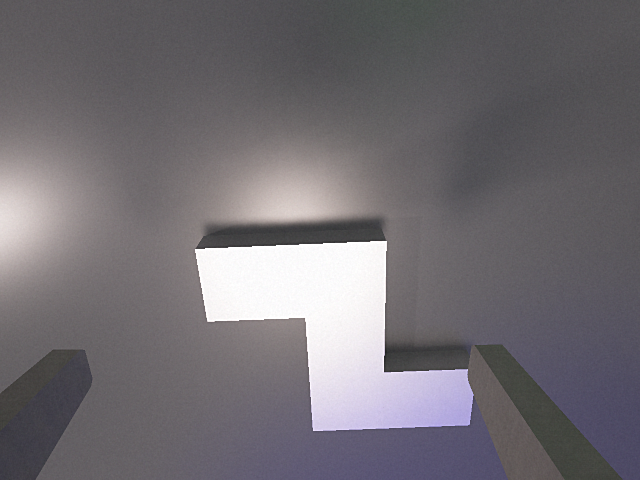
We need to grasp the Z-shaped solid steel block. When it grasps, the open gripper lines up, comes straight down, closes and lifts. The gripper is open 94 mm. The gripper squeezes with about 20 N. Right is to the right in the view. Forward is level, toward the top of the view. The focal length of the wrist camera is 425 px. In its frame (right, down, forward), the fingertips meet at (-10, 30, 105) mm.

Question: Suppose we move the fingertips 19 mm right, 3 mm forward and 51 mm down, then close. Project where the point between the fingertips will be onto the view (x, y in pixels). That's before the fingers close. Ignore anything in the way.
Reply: (345, 260)

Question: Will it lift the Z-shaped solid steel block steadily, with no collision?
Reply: No.

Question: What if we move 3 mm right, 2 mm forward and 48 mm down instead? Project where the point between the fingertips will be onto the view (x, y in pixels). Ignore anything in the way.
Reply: (299, 268)

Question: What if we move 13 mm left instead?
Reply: (228, 362)
